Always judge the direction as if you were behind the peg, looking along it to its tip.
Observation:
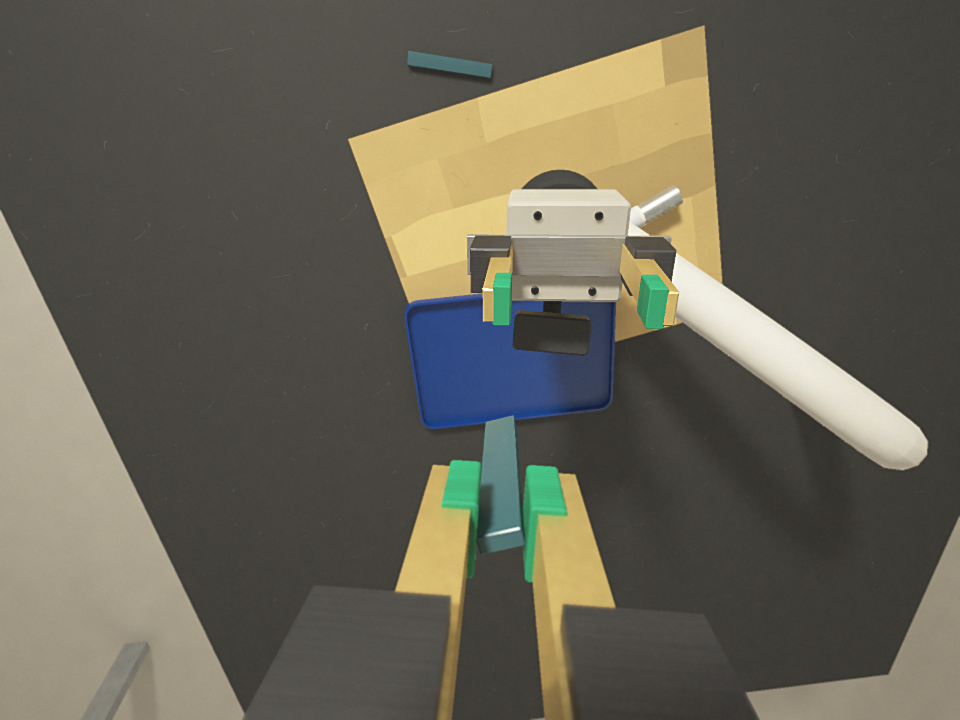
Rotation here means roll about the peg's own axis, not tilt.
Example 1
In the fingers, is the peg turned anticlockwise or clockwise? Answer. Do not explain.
anticlockwise

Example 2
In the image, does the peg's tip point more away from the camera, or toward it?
away

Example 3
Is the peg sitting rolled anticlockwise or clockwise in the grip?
anticlockwise
